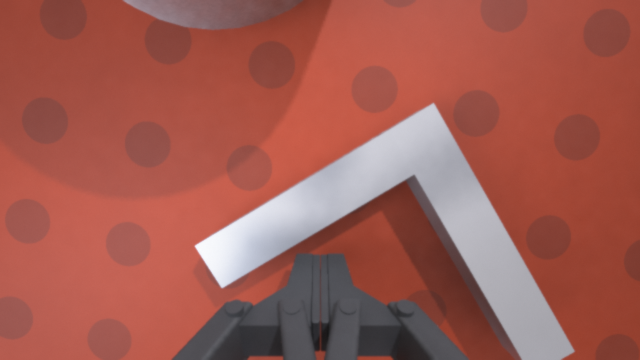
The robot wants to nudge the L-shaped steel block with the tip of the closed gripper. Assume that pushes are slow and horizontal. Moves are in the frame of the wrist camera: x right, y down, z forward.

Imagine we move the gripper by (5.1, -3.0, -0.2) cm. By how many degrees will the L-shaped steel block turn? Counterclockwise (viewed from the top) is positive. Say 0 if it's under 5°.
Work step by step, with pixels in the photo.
The push goes from (320, 267) to (468, 180).
In the photo, it goes mostly right.
The center of mass is at (399, 223).
The push's line passes through the center of mass.
Pushing right, through the center of mass, slides it with almost no turn.
Answer: 0
